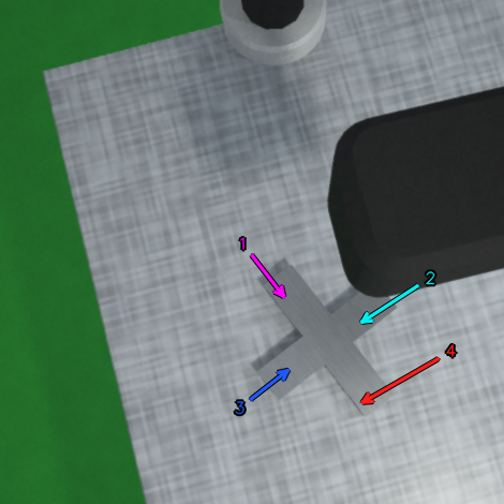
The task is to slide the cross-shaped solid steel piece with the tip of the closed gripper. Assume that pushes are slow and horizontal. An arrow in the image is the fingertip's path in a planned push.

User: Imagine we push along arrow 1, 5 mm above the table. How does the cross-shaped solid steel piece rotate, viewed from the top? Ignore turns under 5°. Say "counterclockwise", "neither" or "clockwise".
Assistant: neither
